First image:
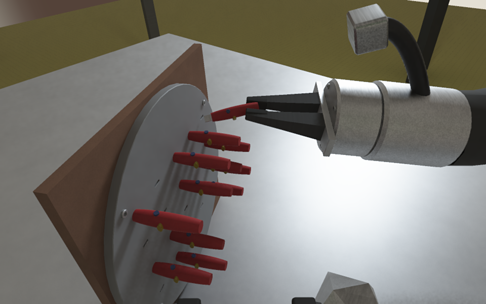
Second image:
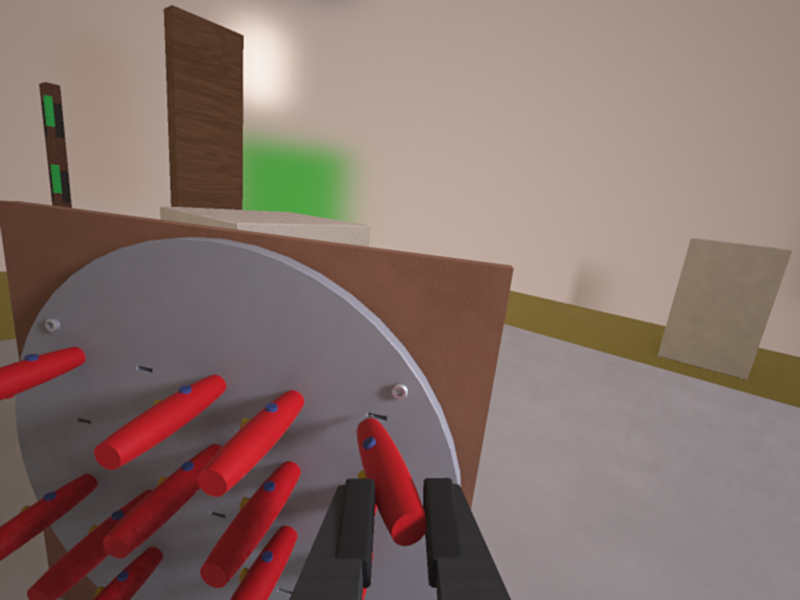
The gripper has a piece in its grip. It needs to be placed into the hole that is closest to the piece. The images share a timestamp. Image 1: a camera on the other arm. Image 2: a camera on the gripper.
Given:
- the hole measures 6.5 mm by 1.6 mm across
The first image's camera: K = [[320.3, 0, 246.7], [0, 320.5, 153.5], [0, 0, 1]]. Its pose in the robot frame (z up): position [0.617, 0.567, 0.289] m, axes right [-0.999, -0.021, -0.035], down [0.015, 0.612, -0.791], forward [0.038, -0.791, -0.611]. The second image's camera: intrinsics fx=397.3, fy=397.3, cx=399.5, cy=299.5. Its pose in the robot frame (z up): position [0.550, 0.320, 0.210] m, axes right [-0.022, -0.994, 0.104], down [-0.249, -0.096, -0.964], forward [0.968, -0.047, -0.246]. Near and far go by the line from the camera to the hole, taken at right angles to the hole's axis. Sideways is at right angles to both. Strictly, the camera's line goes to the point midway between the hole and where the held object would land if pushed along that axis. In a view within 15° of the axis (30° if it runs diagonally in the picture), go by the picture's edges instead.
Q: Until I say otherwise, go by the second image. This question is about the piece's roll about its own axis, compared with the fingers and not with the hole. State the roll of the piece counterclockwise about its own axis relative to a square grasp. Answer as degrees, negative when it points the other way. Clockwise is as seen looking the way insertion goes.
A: +33
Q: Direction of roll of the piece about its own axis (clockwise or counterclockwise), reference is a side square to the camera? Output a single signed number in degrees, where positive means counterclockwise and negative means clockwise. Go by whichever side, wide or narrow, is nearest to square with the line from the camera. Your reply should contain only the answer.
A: +14
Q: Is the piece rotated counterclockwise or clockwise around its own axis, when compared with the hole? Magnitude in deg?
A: counterclockwise, 40 degrees
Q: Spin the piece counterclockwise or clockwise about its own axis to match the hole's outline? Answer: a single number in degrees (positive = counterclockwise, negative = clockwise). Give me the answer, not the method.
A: -40
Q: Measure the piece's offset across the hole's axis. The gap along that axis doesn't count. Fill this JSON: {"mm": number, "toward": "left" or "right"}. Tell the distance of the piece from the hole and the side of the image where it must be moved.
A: {"mm": 3, "toward": "right"}
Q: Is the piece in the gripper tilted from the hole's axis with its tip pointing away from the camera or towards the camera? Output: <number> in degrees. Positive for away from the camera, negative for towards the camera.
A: +16
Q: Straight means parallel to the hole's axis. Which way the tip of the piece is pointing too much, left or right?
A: It points too much to the left.
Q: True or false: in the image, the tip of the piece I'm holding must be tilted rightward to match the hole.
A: True
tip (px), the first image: (204, 119)
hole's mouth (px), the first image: (201, 117)
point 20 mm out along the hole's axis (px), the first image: (222, 119)
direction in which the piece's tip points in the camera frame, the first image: [-0.97, 0.24, -0.09]
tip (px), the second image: (365, 420)
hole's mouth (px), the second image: (376, 417)
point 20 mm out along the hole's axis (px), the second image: (358, 452)
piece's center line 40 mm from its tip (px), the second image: (397, 498)
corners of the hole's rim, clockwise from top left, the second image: (367, 413), (386, 416), (385, 421), (367, 417)
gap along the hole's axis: 4 mm
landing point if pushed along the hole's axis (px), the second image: (368, 414)
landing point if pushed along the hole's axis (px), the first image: (200, 118)
